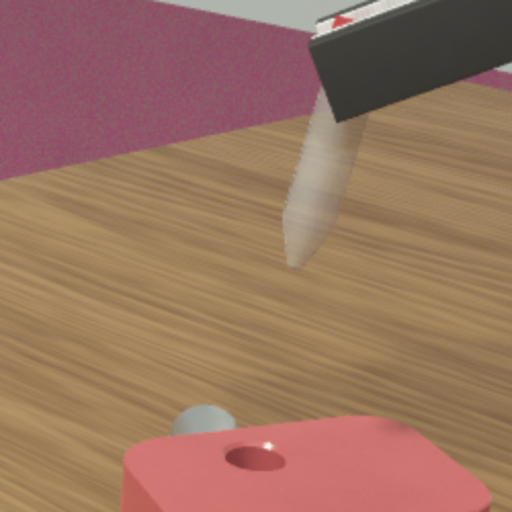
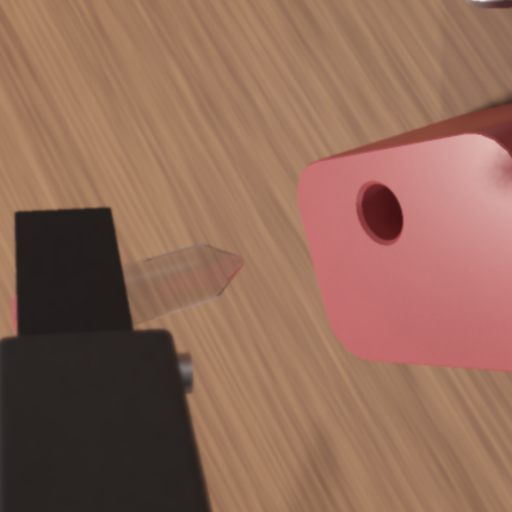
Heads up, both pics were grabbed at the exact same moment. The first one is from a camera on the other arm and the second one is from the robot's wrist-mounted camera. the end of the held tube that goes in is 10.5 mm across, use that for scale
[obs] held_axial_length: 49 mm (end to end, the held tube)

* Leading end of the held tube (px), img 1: [293, 267]
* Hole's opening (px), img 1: [255, 455]
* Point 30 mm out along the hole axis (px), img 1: [268, 316]
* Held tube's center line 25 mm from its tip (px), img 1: [331, 145]
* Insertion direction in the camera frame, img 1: [-0.07, 0.95, 0.30]
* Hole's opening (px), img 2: [379, 213]
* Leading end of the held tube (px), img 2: [238, 261]
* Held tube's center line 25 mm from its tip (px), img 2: [144, 290]
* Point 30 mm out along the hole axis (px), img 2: [264, 253]
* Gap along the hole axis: 3.94 cm
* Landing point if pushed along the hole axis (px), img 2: [394, 206]
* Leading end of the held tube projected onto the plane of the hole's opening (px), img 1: [276, 450]

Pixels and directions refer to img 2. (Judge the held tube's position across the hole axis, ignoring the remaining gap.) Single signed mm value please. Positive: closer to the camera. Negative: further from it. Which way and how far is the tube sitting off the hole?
5.2

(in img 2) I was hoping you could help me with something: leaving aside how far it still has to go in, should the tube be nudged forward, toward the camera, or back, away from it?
back

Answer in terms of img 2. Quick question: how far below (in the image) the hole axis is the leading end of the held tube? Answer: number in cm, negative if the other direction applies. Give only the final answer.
-0.02

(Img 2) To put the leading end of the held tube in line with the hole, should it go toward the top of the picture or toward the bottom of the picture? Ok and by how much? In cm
Down, 0.02 cm

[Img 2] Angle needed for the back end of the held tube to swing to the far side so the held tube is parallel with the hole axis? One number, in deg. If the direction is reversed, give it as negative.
+16

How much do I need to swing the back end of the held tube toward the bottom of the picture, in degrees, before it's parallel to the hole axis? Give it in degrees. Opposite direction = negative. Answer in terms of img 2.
+2

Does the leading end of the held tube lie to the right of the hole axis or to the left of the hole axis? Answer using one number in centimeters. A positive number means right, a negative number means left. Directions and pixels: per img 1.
+0.40

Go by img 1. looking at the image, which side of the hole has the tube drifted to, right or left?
right

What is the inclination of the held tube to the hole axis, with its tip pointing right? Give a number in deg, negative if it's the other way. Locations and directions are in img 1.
-11
